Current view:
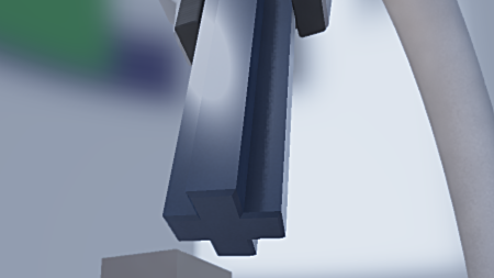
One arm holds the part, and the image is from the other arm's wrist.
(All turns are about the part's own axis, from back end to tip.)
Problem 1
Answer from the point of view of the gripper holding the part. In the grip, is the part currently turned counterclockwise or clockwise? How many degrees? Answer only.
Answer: 7.6° counterclockwise
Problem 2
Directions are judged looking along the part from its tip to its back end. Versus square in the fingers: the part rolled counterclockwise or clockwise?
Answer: Clockwise
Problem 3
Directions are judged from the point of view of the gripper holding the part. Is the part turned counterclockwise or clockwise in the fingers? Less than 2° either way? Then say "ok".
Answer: Counterclockwise
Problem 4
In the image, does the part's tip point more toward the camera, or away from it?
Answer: Toward
